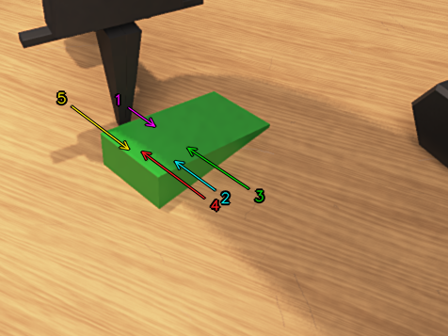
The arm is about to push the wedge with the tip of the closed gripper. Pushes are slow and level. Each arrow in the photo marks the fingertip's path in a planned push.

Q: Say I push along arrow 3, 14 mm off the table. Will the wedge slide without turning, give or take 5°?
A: Yes
